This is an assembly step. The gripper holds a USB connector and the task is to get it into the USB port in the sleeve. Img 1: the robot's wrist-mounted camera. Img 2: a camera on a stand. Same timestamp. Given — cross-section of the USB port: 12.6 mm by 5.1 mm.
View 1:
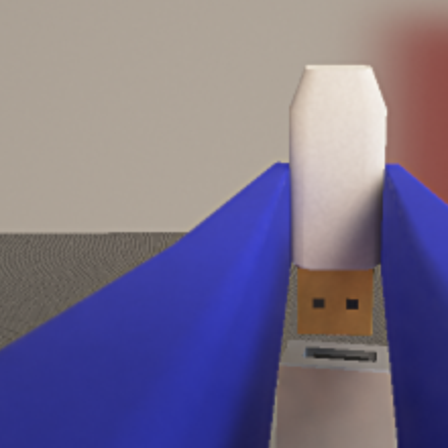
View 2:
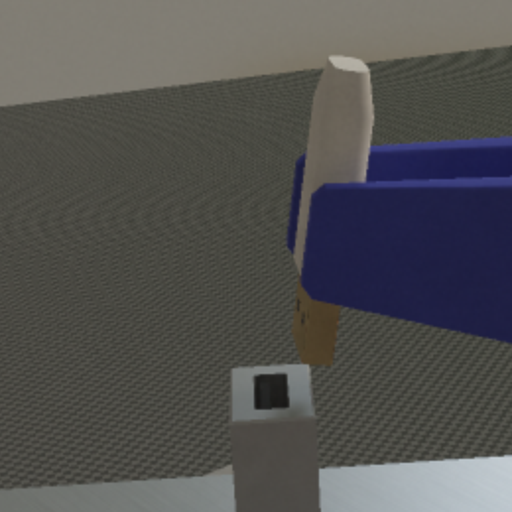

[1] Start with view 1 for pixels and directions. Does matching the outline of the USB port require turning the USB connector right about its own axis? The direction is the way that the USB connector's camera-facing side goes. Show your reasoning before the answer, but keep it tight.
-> Across its bottom, its midline runs from (298, 328) to (371, 329)
Matched to the USB port, that would run from (298, 327) to (371, 331)
So it's rolled about 5° right
Final answer: no
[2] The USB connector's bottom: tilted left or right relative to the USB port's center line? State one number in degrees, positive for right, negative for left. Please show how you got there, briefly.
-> Bottom at (334, 329)
30 mm back along its center line: (337, 150)
If it were straight, that would be at (341, 144)
The difference has a component of 4.2 px left
At about 6.55 px/mm, that's 4.2 / 6.55 = 0.6 mm
Its top leans asin(0.6 / 30) = 1° that way, so its bottom points right
Final answer: 1
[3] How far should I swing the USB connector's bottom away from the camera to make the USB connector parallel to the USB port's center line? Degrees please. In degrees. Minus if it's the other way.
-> -9
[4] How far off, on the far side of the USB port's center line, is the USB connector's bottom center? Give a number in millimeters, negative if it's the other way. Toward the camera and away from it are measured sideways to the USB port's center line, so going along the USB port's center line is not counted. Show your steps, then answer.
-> View 1: bottom at (334, 329), USB port at (340, 354)
View 2: bottom at (311, 349), USB port at (271, 391)
Let g be the gap along the axis, d the offset away from view 1's camera, and s the offset to the right in view 1
s ≈ -1.1 mm
In view 1 it looks 4.0 mm out along the axis: 0.94 g + 0.35 d = 4.0
In view 2 it looks 6.2 mm across the axis (right is positive): -1.0 d - 0.07 s = 6.2
Solving: g = 6.5 mm, d = -6.1 mm
Final answer: -6.1
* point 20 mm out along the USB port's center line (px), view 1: (344, 240)
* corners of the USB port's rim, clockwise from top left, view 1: (305, 346), (377, 351), (376, 362), (302, 356)
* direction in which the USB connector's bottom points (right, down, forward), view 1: [0.00, 0.94, 0.34]
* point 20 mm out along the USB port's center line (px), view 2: (263, 263)
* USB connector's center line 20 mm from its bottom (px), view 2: (328, 219)
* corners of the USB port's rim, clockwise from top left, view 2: (253, 375), (286, 372), (289, 407), (254, 410)
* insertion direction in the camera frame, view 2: [0.04, 0.95, 0.32]
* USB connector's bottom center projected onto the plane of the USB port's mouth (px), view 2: (313, 390)
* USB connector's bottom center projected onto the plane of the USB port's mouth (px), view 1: (333, 367)
